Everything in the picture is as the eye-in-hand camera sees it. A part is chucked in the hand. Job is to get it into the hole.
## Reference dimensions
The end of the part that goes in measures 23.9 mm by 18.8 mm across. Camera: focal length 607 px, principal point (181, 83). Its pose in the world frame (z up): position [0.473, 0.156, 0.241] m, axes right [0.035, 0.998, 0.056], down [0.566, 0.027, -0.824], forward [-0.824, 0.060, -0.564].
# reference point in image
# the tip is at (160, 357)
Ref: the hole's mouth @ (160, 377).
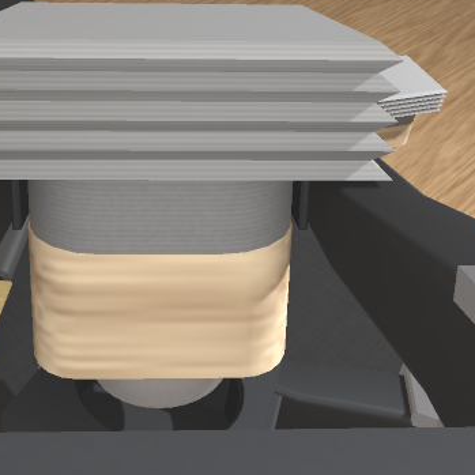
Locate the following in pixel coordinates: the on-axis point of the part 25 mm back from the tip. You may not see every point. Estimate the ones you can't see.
(160, 221)
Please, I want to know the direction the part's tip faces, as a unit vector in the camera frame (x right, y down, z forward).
[-0.01, 0.97, 0.23]
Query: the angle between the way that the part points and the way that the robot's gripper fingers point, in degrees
90
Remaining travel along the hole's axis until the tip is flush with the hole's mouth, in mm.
2.4 mm
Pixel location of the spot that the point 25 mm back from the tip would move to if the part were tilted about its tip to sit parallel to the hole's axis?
(183, 223)
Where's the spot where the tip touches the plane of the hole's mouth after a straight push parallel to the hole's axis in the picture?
(158, 370)
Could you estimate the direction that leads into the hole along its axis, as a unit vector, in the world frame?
[0.35, -0.12, -0.93]
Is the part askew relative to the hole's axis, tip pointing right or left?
right
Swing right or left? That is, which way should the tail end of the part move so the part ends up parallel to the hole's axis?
right
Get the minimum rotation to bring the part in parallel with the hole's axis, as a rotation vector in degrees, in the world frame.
[-8, 1, -3]
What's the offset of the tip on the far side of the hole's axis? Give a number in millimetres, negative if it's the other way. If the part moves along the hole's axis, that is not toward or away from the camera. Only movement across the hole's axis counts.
1.6
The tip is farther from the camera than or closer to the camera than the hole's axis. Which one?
farther
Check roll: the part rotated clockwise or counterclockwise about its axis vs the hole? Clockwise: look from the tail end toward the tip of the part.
counterclockwise
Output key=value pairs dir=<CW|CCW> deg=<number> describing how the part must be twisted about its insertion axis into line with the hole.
dir=CW deg=20
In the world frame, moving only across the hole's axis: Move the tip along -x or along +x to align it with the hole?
+x
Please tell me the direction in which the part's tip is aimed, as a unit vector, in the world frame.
[0.36, 0.03, -0.93]
